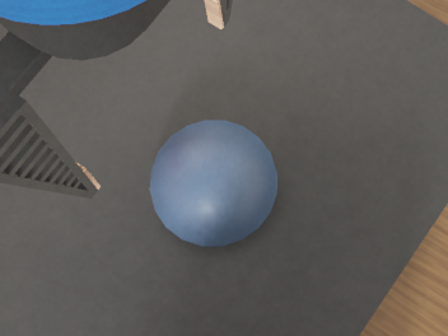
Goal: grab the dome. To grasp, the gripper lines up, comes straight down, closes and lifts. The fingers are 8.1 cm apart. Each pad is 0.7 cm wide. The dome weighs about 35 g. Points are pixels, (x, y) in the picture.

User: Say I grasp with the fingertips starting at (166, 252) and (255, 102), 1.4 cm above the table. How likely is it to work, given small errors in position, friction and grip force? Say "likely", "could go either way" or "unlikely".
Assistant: could go either way
